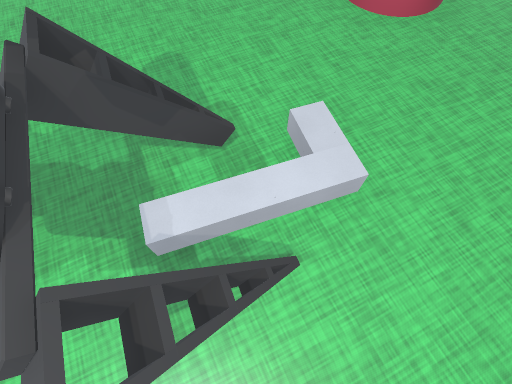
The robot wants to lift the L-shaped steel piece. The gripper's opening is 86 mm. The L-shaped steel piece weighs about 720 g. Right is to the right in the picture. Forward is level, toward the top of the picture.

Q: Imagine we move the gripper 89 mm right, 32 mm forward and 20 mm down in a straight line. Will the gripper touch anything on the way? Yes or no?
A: Yes
